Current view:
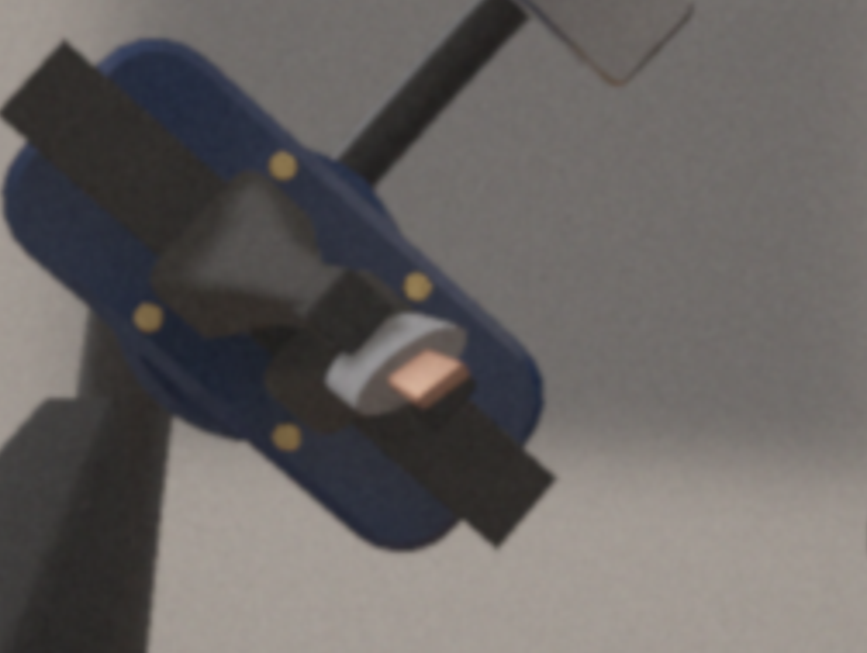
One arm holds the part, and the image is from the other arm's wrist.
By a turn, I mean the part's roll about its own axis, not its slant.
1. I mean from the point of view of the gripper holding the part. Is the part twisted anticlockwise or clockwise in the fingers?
Anticlockwise
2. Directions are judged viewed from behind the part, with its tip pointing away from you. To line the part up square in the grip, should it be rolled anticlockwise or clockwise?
Clockwise
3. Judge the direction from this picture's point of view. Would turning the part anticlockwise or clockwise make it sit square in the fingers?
Anticlockwise
